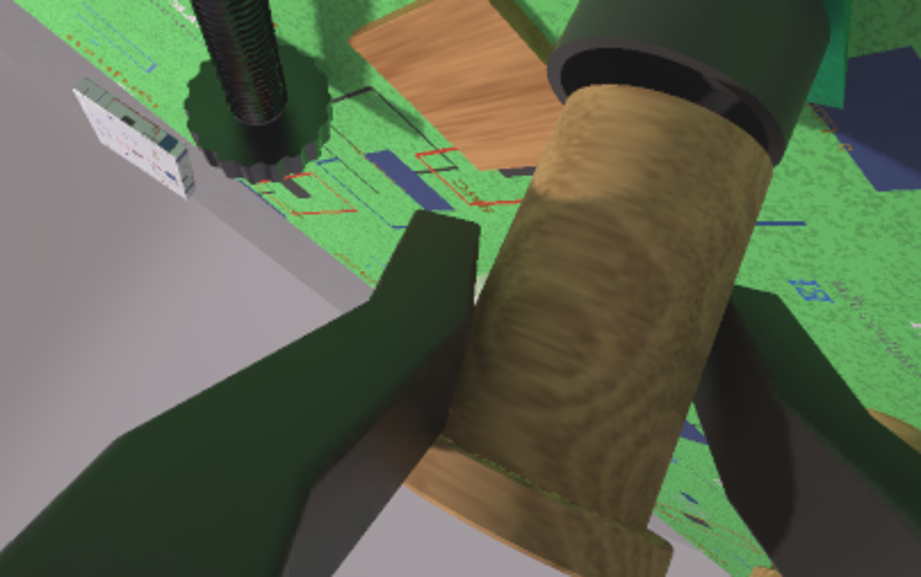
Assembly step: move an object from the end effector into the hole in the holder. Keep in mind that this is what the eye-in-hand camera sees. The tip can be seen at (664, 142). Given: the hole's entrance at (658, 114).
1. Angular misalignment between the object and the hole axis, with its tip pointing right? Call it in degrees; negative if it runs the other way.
-2

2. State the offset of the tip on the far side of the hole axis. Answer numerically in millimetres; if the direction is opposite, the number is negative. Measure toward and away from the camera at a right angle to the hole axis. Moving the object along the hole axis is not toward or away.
-1

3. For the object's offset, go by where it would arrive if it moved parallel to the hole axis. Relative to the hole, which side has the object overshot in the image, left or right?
Right

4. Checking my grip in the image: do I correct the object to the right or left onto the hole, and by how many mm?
Left, 2 mm
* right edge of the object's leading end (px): (768, 182)
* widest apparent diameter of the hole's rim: 220 px
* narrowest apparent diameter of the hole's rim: 98 px
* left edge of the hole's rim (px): (560, 73)
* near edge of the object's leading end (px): (685, 100)
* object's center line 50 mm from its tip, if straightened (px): (509, 481)
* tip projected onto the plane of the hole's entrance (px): (675, 119)
